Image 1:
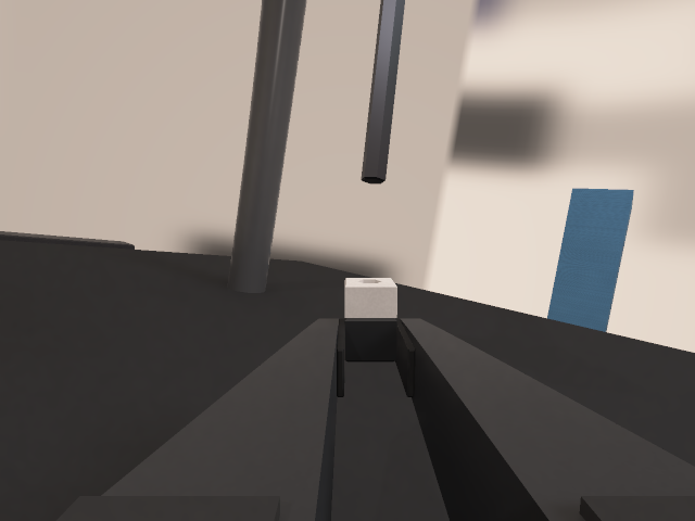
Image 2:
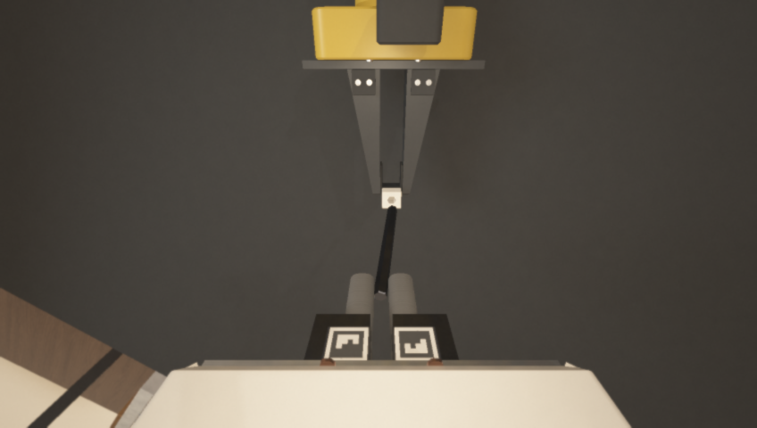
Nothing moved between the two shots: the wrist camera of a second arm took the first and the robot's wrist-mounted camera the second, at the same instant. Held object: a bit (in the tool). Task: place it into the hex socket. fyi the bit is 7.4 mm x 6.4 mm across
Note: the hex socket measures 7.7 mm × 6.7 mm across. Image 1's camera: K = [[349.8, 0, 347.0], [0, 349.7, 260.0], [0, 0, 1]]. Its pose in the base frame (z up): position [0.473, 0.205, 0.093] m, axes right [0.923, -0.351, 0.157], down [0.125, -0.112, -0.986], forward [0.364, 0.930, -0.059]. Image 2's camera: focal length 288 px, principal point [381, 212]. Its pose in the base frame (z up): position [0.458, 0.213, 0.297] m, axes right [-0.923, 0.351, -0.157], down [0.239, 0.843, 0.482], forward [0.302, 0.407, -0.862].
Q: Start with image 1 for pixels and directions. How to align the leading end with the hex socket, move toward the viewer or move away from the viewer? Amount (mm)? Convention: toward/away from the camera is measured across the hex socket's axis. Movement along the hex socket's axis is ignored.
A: 6.3 mm away
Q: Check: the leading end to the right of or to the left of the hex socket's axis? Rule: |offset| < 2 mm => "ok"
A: ok
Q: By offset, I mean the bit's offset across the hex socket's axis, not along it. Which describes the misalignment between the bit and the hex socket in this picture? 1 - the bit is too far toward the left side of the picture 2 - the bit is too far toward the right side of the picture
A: 2
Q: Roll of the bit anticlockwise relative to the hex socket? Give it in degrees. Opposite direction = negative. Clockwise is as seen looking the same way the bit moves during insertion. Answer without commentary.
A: -18.4
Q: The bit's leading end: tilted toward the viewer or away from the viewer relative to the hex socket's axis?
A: Toward
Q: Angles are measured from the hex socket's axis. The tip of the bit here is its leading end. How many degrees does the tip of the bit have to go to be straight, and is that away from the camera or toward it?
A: 8.2°, away from the camera
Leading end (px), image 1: [373, 181]
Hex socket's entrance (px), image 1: [369, 281]
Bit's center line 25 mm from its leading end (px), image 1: [382, 96]
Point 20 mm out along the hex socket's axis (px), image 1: [370, 218]
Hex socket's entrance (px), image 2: [391, 200]
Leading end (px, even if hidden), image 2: [392, 208]
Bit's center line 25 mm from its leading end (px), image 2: [389, 228]
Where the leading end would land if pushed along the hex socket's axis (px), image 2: [391, 193]
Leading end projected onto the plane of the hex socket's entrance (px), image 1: [372, 285]
